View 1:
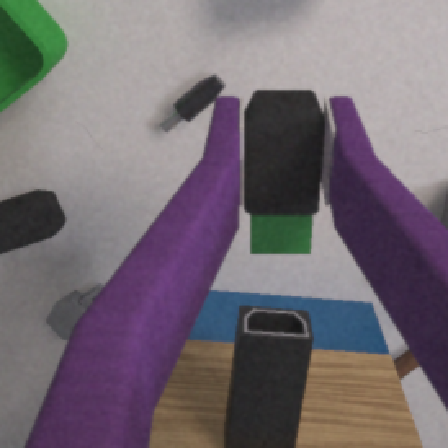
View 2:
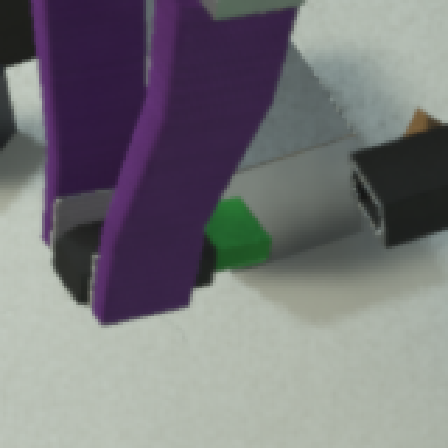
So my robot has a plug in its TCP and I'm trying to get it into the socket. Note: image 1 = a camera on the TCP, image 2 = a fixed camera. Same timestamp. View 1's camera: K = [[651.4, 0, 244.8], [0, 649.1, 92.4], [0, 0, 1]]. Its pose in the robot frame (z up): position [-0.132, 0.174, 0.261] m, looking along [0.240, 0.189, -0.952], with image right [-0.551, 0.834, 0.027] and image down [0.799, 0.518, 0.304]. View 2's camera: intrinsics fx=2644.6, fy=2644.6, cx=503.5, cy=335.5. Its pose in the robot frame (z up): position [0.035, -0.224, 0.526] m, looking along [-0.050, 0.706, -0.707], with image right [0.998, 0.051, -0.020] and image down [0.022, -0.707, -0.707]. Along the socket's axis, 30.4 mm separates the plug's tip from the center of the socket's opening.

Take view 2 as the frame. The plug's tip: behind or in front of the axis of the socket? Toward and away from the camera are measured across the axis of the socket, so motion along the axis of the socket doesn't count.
In front
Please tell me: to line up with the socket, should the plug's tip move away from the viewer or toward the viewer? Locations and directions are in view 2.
Away
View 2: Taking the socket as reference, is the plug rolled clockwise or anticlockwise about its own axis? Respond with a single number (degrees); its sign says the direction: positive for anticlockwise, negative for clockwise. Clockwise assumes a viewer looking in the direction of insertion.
-1
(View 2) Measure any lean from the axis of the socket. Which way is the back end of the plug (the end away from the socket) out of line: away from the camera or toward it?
Toward it
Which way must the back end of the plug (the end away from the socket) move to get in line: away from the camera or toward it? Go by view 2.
Away from the camera
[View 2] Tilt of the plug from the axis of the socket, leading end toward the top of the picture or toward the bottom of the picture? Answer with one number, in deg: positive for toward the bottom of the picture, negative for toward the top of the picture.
5
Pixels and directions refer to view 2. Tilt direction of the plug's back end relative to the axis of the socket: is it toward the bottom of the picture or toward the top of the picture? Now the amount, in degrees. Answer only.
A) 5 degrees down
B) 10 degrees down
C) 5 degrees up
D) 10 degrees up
C
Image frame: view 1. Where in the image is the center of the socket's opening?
(275, 322)
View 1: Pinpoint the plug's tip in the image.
(279, 242)
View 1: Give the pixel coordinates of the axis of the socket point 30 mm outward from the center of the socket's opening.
(287, 237)
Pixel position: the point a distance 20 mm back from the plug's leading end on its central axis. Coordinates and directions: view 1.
(281, 188)
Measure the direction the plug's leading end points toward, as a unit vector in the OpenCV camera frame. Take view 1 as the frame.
[0.00, 0.86, 0.51]
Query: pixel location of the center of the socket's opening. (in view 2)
(367, 201)
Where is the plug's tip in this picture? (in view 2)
(253, 232)
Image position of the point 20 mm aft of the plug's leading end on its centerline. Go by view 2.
(178, 248)
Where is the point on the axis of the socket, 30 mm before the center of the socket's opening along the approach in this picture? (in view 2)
(252, 237)
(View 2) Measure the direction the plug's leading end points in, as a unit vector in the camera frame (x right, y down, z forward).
[0.84, -0.21, 0.50]
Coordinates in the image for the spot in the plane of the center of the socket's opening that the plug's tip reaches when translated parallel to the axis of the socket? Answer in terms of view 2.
(370, 196)
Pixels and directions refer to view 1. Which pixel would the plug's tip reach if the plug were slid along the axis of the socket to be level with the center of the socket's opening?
(267, 330)
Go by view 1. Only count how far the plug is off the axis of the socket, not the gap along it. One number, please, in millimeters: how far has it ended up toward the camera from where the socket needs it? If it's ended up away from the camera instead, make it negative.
+4.5 mm
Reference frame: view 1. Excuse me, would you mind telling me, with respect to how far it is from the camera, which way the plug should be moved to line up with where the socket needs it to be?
Farther from the camera
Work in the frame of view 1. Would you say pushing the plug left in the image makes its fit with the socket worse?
Yes
